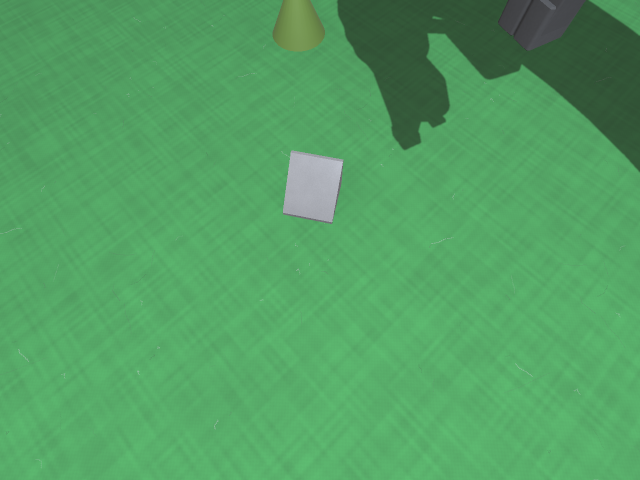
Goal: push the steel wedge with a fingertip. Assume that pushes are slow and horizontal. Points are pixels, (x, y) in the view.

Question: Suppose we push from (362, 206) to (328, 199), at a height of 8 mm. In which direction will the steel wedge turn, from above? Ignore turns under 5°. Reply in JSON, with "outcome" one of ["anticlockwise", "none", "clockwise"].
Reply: {"outcome": "clockwise"}
